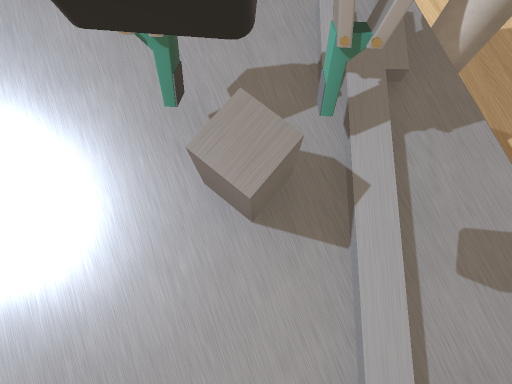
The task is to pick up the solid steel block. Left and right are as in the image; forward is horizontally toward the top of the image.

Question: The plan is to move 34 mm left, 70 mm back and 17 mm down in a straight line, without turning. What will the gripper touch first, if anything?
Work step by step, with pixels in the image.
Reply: Path of the gripper's tip: [249, 103] to [189, 230]
Height above the table: 26 mm to 10 mm
After 31 mm, a finger hits the solid steel block at [295, 162].
Answer: The solid steel block
